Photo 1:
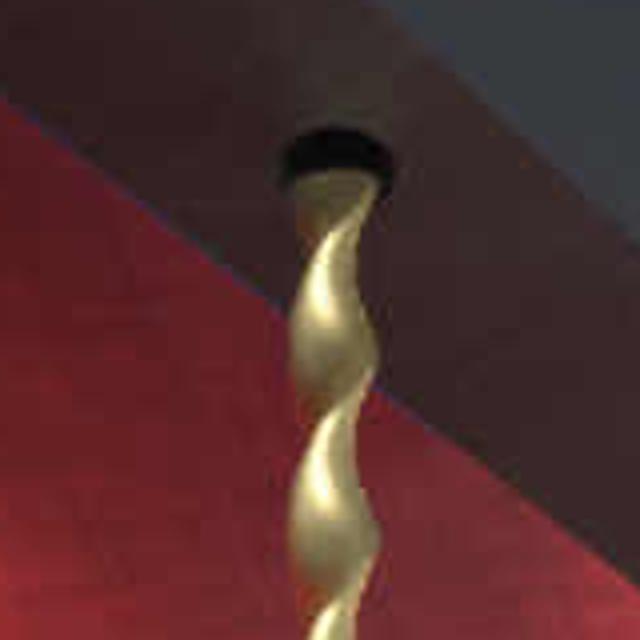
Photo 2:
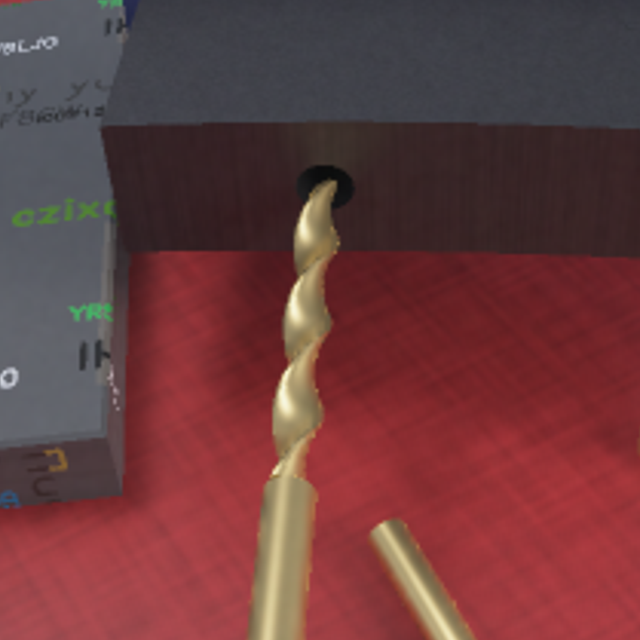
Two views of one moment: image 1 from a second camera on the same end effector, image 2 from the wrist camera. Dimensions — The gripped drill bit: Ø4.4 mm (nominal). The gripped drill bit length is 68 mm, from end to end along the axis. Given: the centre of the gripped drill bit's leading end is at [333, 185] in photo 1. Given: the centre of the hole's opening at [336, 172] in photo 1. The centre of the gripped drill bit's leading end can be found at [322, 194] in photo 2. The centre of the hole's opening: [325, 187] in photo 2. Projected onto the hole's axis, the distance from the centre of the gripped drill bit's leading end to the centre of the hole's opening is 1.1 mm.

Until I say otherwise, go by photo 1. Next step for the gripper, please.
It's lined up and straight, so push it straight in.
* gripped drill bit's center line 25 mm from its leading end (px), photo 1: [331, 599]
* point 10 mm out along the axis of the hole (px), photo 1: [336, 329]
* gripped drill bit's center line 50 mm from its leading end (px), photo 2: [277, 617]
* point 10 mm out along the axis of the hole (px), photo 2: [317, 254]
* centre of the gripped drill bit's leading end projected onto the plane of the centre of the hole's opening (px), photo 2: [322, 187]
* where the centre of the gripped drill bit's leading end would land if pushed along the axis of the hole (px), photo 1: [333, 169]
